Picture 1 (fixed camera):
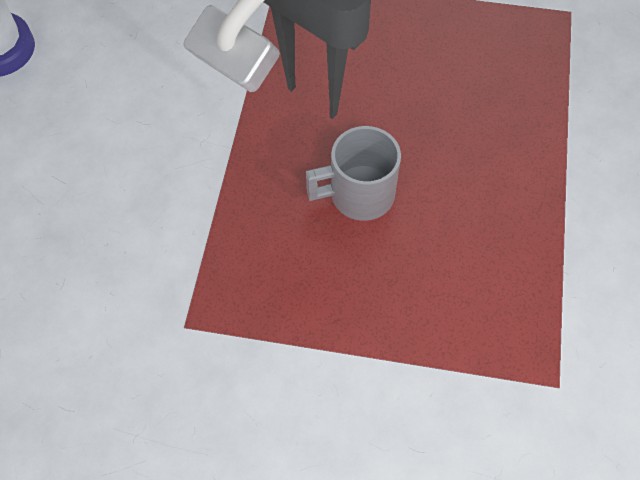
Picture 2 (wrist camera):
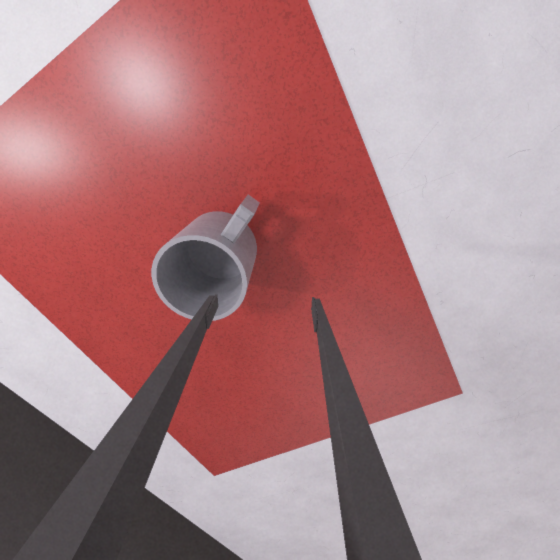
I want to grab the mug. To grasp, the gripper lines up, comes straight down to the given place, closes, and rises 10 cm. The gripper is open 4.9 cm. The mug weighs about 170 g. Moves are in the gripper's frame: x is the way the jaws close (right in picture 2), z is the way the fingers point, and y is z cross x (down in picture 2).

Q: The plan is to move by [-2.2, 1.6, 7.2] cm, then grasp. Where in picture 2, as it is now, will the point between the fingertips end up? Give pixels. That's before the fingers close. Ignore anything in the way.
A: [242, 272]

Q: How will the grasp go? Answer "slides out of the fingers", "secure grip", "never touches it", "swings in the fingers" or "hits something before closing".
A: secure grip

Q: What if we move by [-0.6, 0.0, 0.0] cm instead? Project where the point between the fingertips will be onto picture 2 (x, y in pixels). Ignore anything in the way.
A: [252, 301]

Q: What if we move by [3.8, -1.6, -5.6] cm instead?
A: [370, 350]

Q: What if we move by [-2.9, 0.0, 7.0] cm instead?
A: [232, 253]

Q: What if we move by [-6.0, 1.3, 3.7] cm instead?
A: [178, 288]
